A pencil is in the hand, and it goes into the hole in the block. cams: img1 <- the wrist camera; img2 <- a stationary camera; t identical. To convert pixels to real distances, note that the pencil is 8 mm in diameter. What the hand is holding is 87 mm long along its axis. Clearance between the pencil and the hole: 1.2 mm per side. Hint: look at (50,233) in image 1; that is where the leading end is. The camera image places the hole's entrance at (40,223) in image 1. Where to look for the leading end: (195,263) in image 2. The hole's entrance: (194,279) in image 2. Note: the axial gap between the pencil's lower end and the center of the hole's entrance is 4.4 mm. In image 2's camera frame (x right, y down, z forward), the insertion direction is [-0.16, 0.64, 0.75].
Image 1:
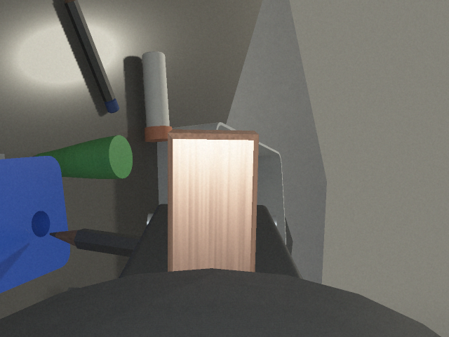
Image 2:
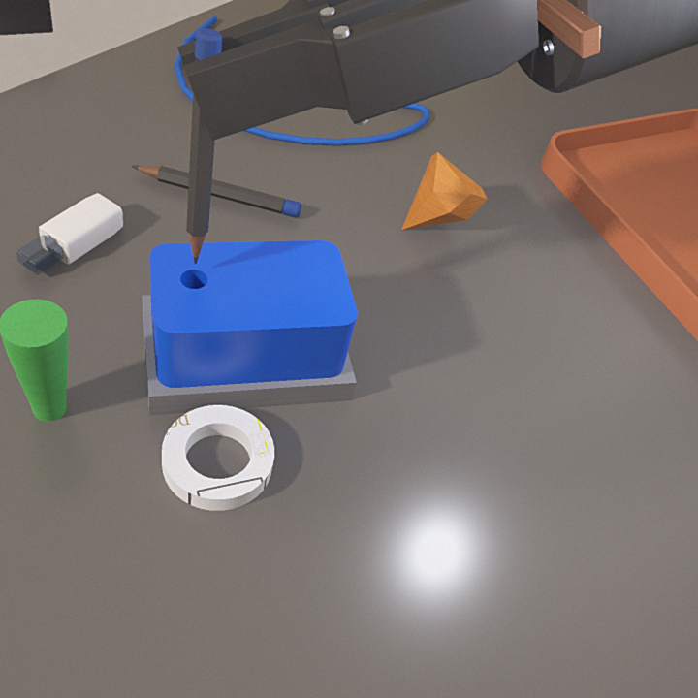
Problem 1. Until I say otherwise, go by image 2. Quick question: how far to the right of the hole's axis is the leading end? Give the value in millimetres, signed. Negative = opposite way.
0

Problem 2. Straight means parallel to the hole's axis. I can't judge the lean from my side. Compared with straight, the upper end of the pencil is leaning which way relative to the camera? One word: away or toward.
away

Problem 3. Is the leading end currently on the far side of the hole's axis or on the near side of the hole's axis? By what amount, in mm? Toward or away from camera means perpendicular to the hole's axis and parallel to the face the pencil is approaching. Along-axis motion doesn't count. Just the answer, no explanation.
Far side, 4 mm

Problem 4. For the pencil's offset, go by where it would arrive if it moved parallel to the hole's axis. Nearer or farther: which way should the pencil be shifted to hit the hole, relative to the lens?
Nearer

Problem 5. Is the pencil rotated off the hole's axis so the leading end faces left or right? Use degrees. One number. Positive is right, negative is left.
-1.3
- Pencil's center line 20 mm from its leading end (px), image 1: (93,240)
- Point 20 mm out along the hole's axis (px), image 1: (83,221)
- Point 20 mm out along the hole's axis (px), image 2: (195,239)
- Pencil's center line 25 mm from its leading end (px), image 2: (198,205)
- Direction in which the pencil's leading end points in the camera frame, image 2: [-0.17, 0.75, 0.64]
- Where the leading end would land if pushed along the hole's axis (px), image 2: (195,271)
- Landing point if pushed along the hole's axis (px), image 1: (40,234)
